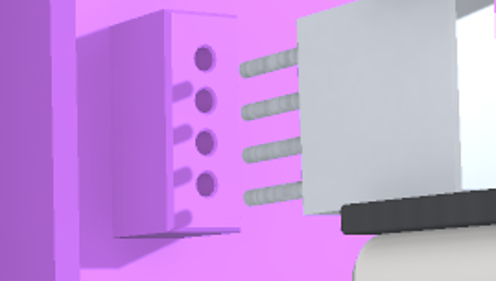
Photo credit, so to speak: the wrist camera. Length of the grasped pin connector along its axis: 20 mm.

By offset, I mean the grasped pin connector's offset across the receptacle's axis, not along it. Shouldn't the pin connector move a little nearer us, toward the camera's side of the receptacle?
Yes
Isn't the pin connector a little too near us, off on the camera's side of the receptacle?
No
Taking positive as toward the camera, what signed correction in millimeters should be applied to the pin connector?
+1.1 mm
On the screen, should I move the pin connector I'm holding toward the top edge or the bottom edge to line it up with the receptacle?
top
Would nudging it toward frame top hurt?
No
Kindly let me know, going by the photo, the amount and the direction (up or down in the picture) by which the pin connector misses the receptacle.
Down, 1.7 mm
